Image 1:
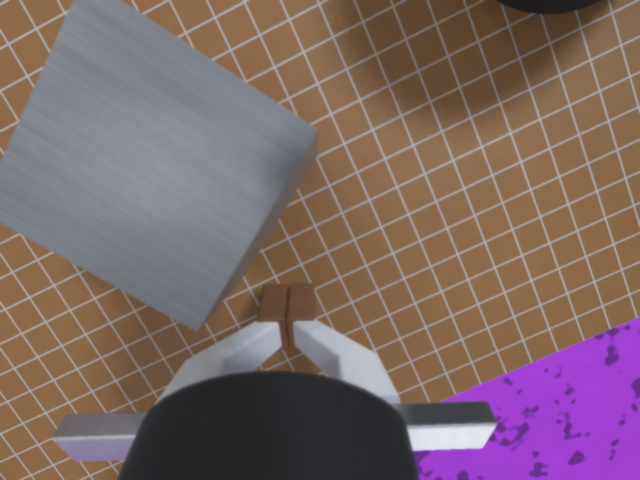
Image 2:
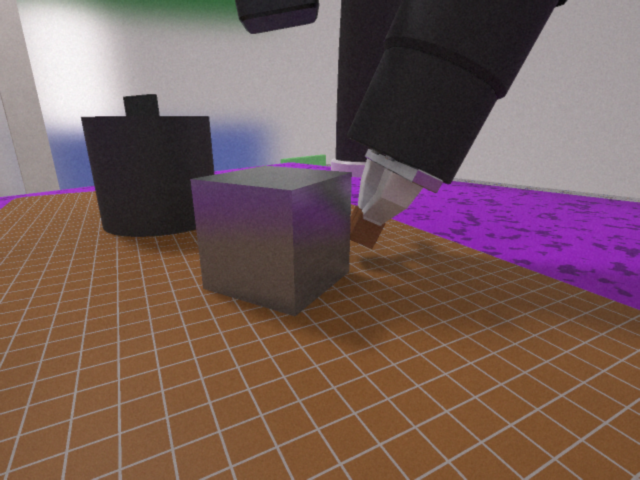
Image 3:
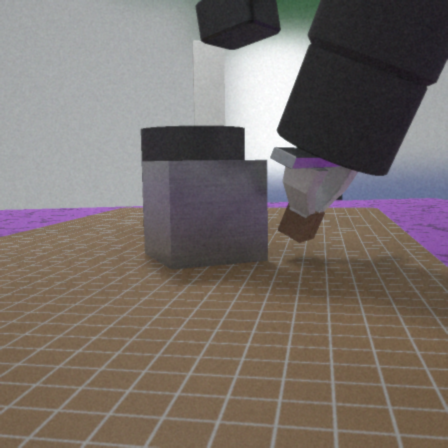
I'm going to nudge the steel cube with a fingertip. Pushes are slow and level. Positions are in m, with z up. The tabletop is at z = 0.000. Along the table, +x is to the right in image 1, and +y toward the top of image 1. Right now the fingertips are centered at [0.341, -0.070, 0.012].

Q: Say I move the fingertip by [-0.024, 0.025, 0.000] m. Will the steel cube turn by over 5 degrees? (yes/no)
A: yes

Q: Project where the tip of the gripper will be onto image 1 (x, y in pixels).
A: [222, 232]

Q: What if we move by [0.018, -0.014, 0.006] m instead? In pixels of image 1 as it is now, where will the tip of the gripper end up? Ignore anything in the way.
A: [339, 341]
